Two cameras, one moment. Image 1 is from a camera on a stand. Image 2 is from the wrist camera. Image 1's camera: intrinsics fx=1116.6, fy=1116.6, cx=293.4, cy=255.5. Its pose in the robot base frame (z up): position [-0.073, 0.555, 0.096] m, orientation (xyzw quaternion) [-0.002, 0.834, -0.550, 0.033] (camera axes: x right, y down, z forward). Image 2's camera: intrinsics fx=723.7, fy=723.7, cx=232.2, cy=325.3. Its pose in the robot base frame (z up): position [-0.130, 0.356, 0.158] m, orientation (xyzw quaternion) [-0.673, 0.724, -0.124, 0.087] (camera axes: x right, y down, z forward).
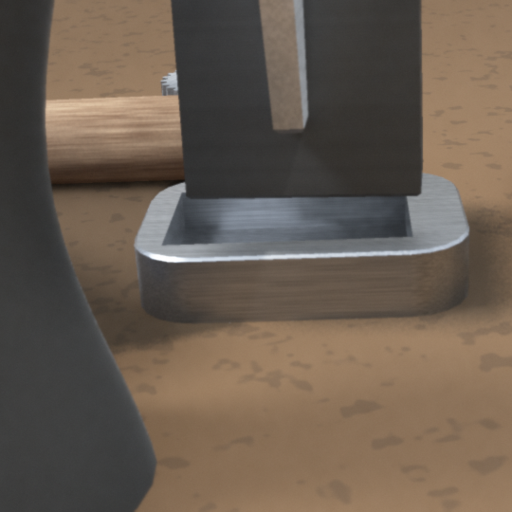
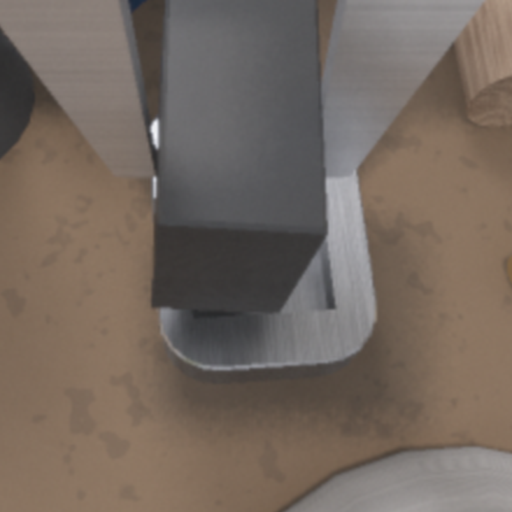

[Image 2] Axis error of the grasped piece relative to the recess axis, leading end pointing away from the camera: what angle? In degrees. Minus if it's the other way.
-1
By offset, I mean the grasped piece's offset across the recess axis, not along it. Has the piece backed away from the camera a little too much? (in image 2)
No
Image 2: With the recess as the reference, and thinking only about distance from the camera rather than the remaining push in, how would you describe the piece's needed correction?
Further from the camera
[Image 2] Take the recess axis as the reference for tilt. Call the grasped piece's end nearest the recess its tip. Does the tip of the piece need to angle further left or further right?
Further right
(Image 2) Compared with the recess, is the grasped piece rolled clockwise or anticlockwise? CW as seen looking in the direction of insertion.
Clockwise
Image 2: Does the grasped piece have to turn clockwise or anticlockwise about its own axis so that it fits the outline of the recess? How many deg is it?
5° anticlockwise
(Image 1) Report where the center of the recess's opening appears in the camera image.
[289, 213]
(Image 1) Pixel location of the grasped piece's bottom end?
[309, 182]
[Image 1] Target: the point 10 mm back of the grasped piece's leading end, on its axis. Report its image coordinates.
[307, 131]
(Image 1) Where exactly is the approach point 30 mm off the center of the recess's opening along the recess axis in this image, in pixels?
[281, 70]
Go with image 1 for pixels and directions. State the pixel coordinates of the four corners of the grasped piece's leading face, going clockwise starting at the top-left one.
[214, 169], [419, 166], [417, 196], [191, 199]
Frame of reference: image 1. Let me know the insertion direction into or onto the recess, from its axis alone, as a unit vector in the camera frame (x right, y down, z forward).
[0.05, 0.92, 0.39]
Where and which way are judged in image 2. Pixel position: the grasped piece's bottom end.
[216, 210]
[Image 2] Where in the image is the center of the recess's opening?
[254, 208]
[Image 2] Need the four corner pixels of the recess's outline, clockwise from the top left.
[179, 115], [310, 109], [336, 309], [192, 318]
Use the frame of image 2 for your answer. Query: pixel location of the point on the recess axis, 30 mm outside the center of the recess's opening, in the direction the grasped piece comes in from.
[266, 133]
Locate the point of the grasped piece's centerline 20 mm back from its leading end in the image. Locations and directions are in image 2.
[228, 160]
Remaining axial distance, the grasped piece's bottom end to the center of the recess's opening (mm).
9.8 mm
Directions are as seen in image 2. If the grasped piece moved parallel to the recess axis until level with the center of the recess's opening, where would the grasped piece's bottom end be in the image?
[215, 230]
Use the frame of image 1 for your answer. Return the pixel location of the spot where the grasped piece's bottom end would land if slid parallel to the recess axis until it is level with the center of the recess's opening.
[311, 228]
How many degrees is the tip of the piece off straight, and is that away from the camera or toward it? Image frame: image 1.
5°, toward the camera
